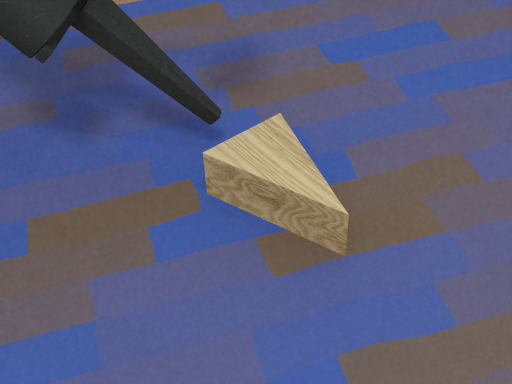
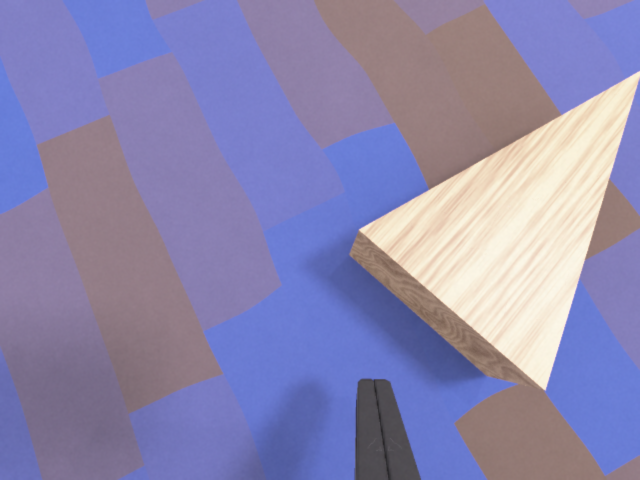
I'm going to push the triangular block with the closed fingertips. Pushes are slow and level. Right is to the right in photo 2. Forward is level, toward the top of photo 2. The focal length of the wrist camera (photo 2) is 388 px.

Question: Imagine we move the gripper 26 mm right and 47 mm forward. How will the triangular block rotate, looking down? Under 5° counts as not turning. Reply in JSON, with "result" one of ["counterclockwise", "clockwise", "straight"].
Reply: {"result": "clockwise"}

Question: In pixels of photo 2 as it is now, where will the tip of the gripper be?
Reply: (449, 227)

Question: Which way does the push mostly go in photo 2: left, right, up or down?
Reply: up
